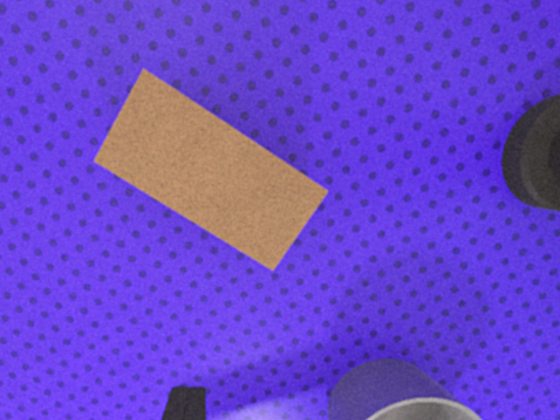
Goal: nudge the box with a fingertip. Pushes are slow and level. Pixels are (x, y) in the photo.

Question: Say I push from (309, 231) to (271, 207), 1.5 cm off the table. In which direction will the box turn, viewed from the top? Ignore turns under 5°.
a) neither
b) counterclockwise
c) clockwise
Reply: a
